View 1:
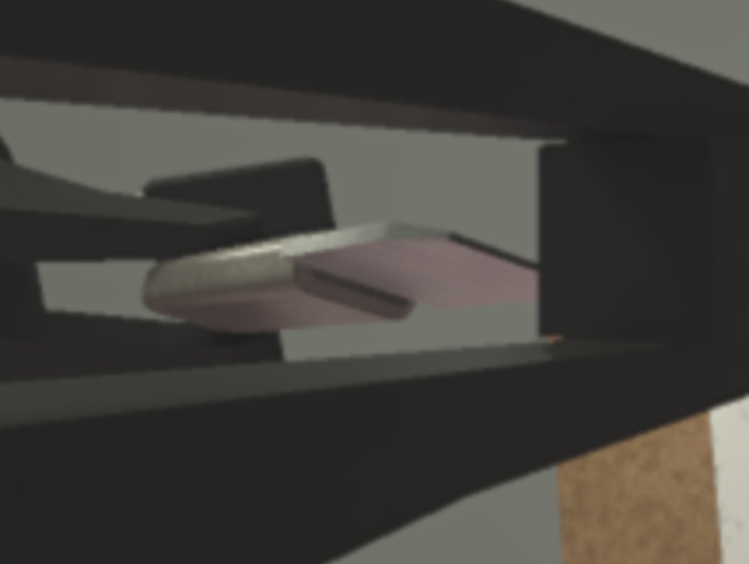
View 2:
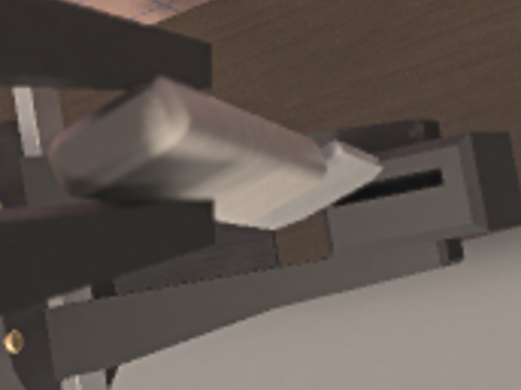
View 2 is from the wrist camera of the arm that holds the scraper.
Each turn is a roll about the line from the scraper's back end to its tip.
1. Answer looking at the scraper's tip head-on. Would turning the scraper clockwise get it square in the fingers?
No

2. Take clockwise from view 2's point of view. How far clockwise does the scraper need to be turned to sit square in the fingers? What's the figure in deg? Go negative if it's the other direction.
28.8
